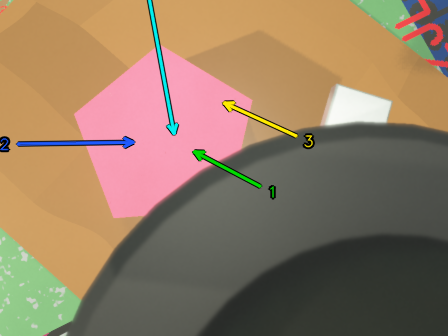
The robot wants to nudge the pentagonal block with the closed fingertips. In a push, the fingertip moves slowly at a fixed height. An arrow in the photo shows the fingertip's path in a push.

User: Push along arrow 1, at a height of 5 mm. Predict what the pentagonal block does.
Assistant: It slides along with almost no turn.
